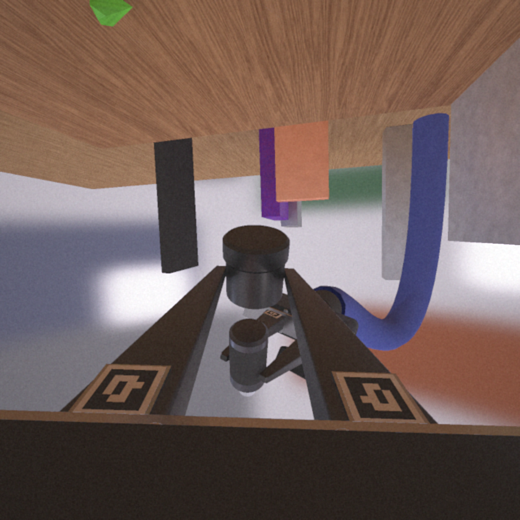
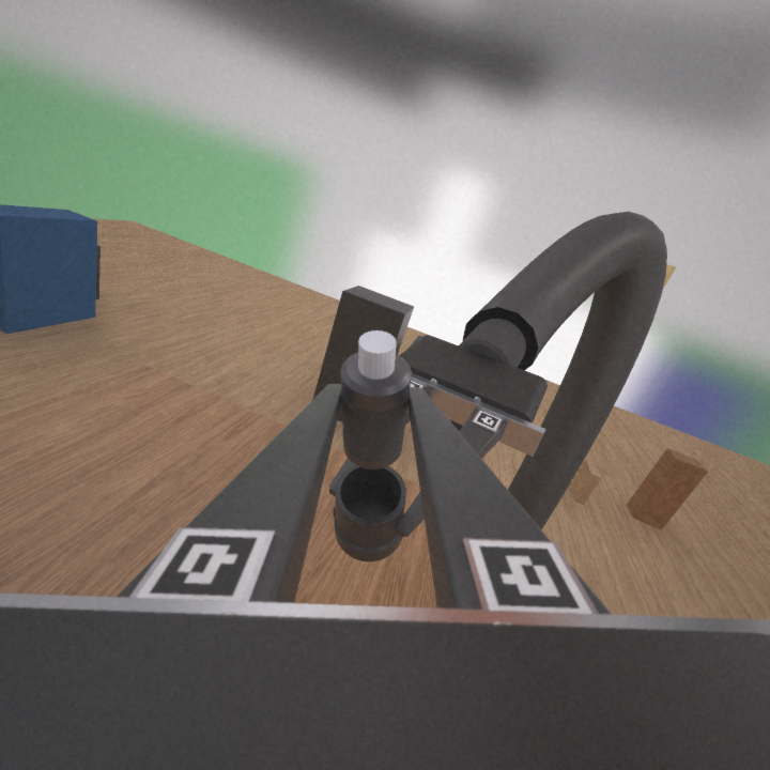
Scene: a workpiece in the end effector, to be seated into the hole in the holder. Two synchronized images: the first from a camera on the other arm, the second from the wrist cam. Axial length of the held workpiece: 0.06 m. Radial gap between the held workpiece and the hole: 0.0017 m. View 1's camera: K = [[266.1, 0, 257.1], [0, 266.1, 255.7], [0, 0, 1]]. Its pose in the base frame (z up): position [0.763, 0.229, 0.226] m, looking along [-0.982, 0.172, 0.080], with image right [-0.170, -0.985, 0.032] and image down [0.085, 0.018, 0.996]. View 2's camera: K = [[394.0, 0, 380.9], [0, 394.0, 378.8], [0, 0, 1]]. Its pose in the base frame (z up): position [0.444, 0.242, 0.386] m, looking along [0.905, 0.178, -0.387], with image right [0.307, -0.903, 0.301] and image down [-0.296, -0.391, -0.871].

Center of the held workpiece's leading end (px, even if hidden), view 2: x=372, y=447
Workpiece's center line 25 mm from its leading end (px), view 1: x=248, y=356

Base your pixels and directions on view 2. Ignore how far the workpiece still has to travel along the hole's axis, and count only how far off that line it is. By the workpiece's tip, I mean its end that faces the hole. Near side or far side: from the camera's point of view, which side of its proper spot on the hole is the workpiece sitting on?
Far side

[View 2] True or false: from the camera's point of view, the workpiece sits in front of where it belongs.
False
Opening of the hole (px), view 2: x=370, y=490
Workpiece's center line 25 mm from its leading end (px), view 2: x=374, y=409
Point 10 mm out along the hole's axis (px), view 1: x=253, y=304
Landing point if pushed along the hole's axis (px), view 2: x=371, y=481
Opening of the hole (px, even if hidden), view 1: x=254, y=291
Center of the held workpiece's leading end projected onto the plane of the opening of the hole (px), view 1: x=249, y=296
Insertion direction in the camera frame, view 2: [-0.04, 0.74, 0.67]
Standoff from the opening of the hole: 27.5 mm
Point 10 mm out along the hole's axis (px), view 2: x=371, y=479
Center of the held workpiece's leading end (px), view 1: x=248, y=329
